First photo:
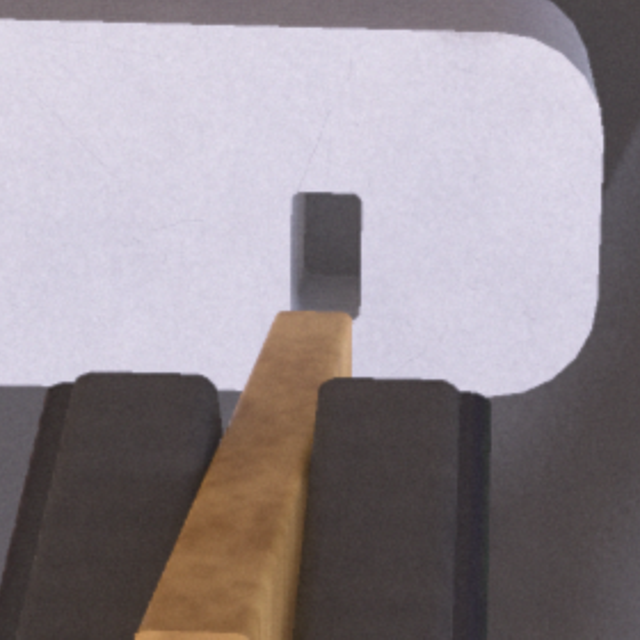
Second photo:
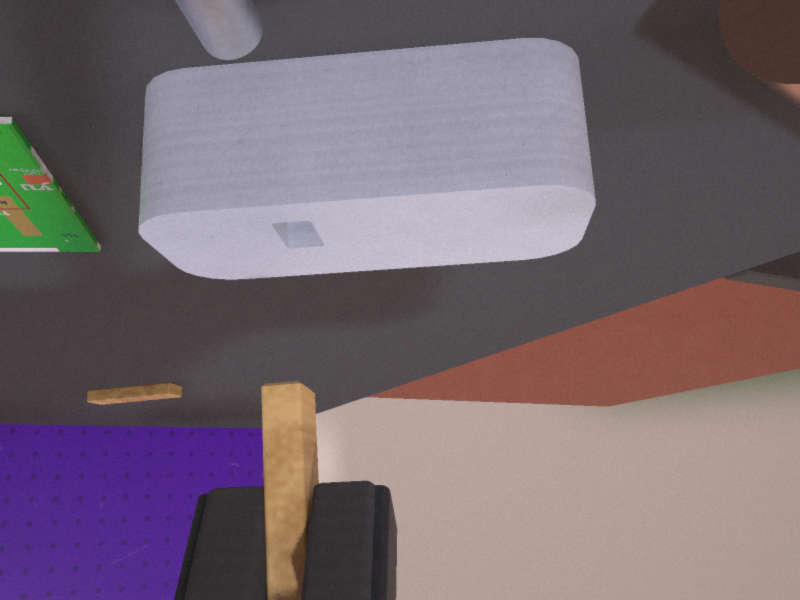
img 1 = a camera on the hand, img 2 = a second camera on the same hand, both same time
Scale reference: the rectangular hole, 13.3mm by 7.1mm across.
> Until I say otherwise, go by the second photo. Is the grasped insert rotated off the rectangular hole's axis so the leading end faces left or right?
Left
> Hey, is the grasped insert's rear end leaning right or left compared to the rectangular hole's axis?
Right
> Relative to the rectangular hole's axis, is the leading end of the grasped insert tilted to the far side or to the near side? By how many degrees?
0.5° to the near side
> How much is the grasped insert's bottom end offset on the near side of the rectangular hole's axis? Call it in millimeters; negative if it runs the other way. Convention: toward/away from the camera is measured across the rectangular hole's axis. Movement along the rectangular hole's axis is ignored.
+1
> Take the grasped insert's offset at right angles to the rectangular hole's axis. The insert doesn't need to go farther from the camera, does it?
Yes, it does.
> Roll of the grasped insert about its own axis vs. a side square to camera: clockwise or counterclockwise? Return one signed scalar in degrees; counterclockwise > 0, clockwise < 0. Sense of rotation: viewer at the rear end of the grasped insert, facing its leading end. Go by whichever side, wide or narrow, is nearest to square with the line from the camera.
+12.6
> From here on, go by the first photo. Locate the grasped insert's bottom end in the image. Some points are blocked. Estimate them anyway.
[313, 382]
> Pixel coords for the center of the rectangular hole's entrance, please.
[325, 256]
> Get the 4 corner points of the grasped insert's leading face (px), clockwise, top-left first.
[281, 313], [347, 316], [345, 449], [280, 447]
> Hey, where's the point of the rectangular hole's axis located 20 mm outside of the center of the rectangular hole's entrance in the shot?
[304, 330]
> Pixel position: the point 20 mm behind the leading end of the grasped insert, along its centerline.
[278, 486]
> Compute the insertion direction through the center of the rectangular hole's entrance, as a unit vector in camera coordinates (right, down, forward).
[-0.01, -0.16, 0.99]
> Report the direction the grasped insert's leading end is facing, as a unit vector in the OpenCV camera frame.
[0.02, -0.14, 0.99]
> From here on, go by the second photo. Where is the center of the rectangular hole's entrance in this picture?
[298, 235]
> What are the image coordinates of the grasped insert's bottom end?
[289, 387]
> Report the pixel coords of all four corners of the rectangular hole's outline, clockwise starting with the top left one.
[270, 223], [310, 220], [324, 246], [287, 248]
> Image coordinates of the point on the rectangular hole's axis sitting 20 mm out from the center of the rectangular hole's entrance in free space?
[299, 343]
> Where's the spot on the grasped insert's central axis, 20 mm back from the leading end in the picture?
[293, 509]
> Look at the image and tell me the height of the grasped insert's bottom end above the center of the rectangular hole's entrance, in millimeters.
28
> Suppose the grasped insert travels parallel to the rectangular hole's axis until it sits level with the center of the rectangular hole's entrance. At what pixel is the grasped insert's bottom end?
[288, 232]
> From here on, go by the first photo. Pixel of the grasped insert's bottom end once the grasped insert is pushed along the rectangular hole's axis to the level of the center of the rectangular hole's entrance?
[341, 271]
